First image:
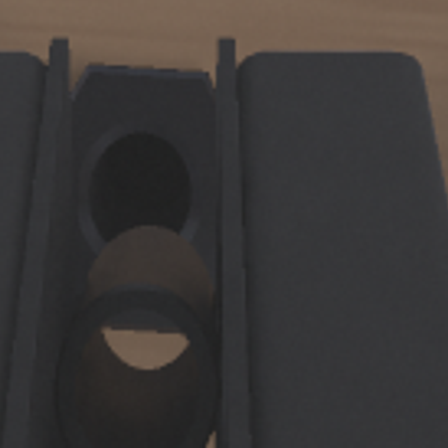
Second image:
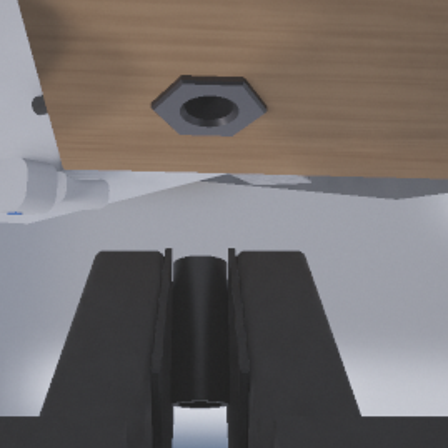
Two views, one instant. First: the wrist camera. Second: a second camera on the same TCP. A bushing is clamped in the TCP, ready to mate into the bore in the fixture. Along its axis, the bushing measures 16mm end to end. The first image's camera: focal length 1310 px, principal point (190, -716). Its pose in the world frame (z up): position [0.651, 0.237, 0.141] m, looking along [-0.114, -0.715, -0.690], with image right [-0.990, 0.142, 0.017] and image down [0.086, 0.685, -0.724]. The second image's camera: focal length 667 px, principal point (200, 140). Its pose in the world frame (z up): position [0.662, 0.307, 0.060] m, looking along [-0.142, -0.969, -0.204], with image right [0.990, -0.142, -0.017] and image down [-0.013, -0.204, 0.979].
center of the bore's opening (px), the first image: (139, 195)
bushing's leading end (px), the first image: (148, 306)
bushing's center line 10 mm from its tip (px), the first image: (142, 351)
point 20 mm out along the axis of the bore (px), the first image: (126, 242)
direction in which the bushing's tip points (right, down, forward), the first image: [0.00, 0.48, 0.88]
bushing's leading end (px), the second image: (200, 264)
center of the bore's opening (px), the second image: (209, 112)
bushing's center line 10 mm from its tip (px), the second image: (200, 348)
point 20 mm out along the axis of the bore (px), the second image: (210, 245)
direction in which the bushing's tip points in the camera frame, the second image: [0.00, -0.87, 0.49]
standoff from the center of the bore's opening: 23 mm
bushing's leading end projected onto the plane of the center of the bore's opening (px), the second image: (200, 103)
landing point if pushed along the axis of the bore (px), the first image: (158, 236)

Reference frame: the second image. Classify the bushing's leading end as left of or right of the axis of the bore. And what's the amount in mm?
1 mm left

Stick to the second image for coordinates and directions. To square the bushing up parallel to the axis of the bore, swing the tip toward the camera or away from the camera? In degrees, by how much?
0.0 degrees

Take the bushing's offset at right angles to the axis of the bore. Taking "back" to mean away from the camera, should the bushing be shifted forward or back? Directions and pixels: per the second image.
back

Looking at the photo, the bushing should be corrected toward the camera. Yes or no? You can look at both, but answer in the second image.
No
